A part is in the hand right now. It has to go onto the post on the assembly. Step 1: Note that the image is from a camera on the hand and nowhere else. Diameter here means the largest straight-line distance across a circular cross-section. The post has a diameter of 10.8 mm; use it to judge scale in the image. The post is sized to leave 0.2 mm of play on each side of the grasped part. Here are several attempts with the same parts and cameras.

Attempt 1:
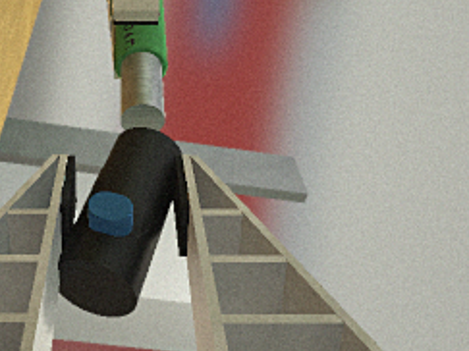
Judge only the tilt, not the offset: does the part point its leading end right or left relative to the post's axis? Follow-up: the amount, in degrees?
Right, 17.5 degrees
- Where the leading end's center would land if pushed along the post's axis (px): [148, 117]
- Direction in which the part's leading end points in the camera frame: [0.30, -0.61, 0.74]
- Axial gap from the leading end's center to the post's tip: 11.8 mm

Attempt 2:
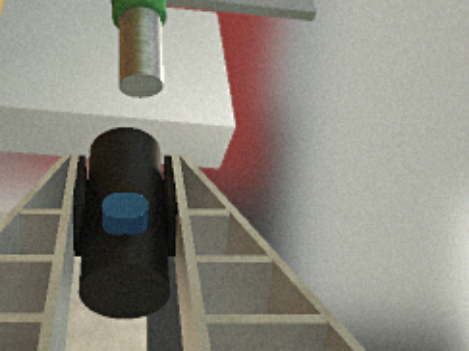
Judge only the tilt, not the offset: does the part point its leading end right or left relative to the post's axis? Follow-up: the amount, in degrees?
Right, 0.1 degrees
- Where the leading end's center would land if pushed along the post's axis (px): [124, 86]
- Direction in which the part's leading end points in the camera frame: [0.00, -0.61, 0.79]
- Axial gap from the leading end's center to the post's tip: 17.7 mm

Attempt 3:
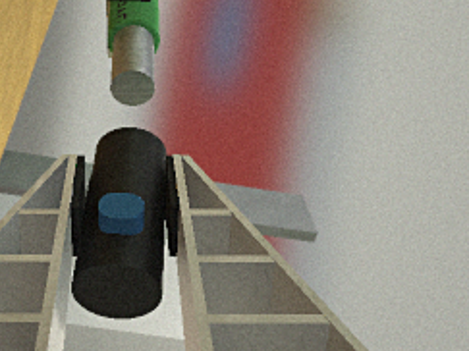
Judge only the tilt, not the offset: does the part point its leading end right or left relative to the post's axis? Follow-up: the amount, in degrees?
Right, 3.3 degrees
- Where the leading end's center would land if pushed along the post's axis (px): [132, 106]
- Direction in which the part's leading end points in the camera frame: [0.07, -0.61, 0.79]
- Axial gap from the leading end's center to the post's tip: 16.6 mm

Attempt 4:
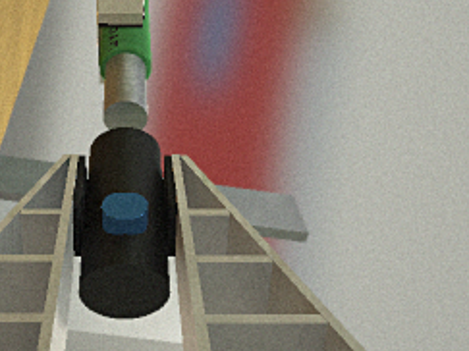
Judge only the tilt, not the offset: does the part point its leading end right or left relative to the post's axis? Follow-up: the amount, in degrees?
0.0 degrees
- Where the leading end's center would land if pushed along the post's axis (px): [125, 118]
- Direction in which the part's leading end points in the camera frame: [0.00, -0.61, 0.79]
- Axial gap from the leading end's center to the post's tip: 12.0 mm

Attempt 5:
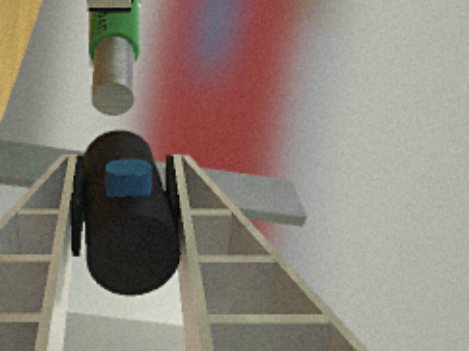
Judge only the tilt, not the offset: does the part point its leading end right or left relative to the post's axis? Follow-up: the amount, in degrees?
Left, 4.6 degrees
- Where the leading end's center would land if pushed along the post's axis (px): [119, 104]
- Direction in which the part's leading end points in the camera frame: [-0.09, -0.34, 0.94]
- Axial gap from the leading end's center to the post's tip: 20.0 mm

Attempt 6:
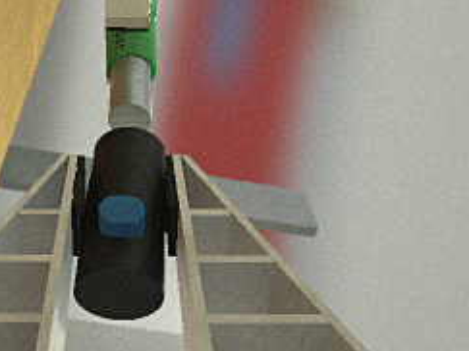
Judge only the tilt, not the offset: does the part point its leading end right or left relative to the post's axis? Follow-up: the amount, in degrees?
Right, 1.9 degrees
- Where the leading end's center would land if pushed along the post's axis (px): [131, 106]
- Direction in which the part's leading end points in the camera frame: [0.06, -0.63, 0.77]
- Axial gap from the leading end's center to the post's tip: 16.1 mm

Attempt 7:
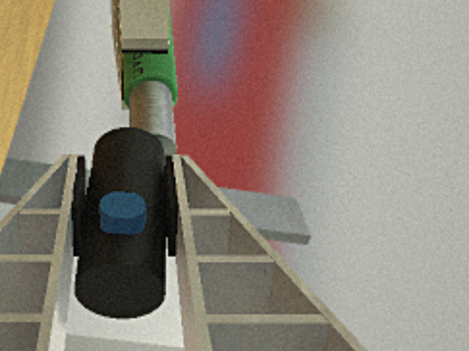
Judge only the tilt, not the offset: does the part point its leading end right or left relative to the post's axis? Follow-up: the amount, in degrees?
Right, 2.7 degrees
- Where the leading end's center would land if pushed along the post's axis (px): [129, 145]
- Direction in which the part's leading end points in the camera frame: [0.05, -0.61, 0.79]
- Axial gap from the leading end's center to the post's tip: 2.7 mm
